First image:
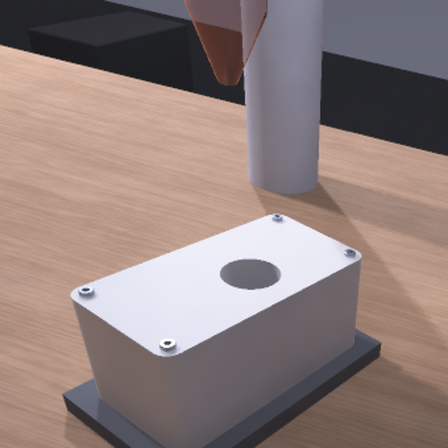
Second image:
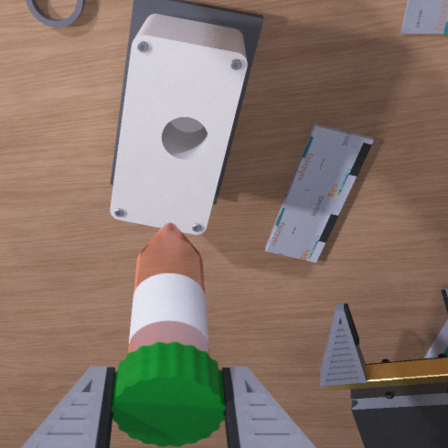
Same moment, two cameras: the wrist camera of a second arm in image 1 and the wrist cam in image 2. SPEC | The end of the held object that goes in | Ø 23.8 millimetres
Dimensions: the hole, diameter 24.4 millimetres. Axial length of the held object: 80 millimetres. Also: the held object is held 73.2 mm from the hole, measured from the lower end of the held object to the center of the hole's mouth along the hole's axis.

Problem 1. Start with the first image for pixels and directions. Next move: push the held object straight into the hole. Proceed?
Not yet. Tilt the held object's tail end 3° to the left and 4° further from the camera, pivoting on its tip. Move the held object 4.3 mm to the right and 3.6 mm further from the camera. Then push it straight in.
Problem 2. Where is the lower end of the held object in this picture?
[227, 82]
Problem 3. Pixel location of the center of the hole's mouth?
[250, 273]
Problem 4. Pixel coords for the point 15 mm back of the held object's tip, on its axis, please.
[226, 30]
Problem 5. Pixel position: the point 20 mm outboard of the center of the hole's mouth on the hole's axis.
[248, 228]
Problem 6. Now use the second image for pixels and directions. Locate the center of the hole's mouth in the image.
[184, 138]
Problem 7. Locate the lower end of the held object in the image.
[170, 228]
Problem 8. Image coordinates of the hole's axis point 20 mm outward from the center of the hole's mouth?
[182, 156]
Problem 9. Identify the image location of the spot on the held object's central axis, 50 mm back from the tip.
[169, 325]
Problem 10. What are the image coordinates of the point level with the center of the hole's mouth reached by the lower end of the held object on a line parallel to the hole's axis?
[182, 148]
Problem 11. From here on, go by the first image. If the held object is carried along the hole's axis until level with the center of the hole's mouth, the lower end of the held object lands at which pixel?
[240, 278]
